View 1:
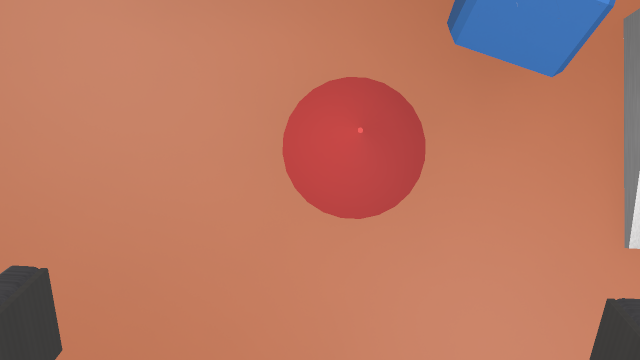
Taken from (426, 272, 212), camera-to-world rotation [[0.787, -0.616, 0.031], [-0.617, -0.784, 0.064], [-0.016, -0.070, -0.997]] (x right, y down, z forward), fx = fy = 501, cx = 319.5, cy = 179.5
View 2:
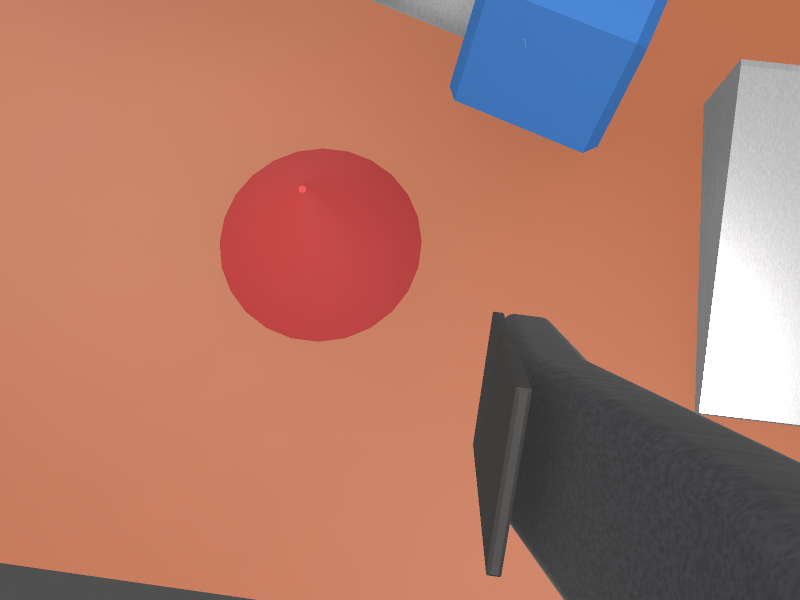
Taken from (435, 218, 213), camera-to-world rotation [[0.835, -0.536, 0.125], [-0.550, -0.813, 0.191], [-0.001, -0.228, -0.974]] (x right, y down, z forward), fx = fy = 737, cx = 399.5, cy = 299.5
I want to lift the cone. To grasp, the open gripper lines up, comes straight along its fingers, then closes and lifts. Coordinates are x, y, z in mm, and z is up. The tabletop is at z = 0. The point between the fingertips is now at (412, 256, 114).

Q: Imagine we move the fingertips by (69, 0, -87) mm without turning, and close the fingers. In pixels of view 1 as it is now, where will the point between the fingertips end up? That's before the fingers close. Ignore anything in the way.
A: (471, 156)

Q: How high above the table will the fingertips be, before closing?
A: 27 mm

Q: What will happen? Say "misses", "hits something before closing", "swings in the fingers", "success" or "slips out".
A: hits something before closing

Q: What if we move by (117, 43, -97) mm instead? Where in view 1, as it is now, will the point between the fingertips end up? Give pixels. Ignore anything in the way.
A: (488, 0)

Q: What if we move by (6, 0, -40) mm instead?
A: (342, 278)

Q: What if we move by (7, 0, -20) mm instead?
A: (345, 288)

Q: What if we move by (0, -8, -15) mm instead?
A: (346, 340)

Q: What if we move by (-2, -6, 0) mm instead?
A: (334, 357)

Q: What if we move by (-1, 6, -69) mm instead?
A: (311, 267)

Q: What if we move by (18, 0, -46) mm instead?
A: (374, 249)

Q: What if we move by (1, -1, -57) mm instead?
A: (329, 286)
